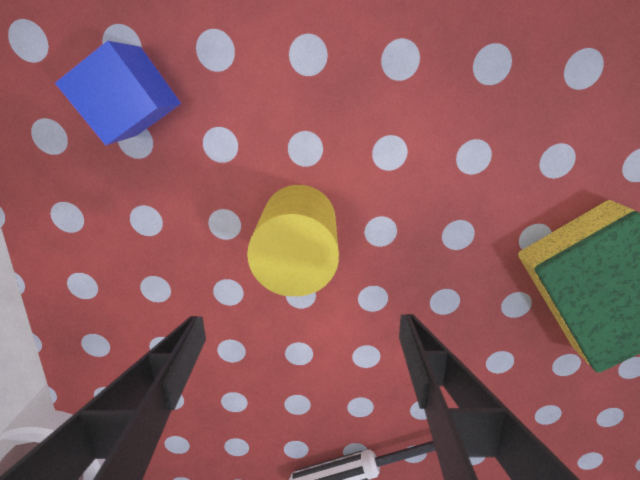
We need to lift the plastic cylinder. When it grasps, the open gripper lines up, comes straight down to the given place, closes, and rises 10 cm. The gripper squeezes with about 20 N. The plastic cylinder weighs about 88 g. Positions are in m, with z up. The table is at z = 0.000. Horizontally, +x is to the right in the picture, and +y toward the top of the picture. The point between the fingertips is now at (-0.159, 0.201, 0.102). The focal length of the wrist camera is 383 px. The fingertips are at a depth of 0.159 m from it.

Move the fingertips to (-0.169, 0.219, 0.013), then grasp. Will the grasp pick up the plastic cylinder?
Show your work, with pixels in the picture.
Open fingertips: (226, 216) and (358, 215)
Their height above the table: 0.013 m
Way in: clear.
The fingers overlap it by 0.044 m from their tips.
Width at the pads: 0.046 m
Once gripped, the pads press on it about 5° from head-on.
Weight: about 88 g
Center of mass: (296, 236), 0.007 m horizontally from the middle of where it's gripped
The pads can hold that.
Answer: Yes

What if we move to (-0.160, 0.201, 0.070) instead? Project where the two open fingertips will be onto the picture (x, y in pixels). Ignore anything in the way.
(221, 288) and (385, 287)

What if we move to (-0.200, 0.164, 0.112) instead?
(114, 414) and (301, 412)

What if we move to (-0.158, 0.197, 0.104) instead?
(207, 339) and (403, 337)

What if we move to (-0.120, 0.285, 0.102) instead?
(294, 117) and (540, 113)
